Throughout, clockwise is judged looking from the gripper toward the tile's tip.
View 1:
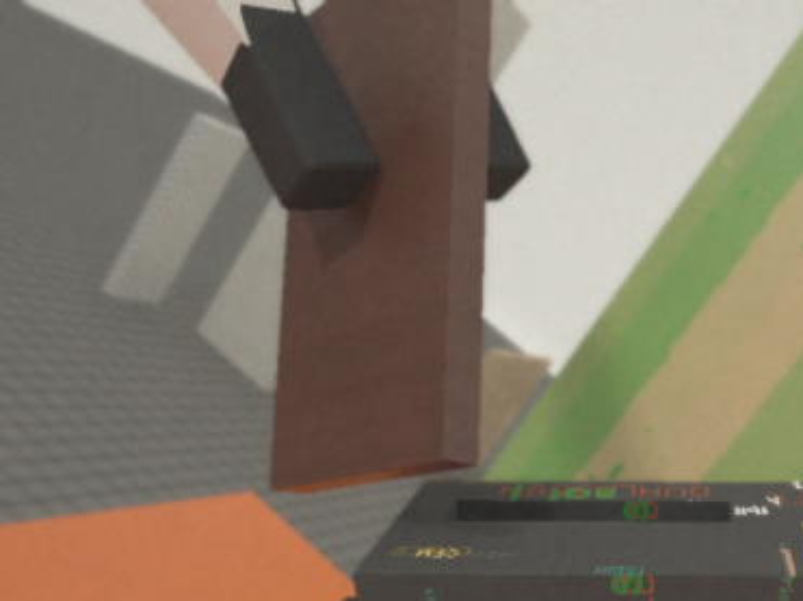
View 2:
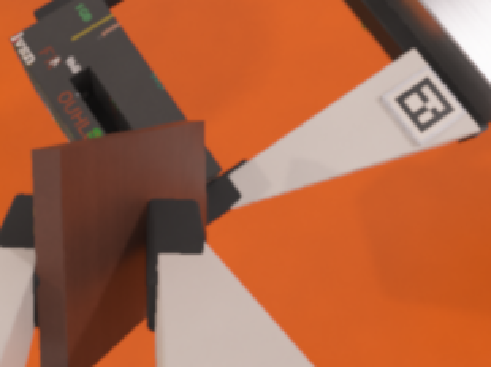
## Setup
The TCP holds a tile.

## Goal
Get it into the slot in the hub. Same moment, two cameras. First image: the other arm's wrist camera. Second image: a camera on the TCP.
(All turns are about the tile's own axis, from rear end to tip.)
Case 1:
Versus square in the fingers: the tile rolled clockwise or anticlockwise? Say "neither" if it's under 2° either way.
anticlockwise

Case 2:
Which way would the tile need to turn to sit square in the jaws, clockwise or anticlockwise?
clockwise
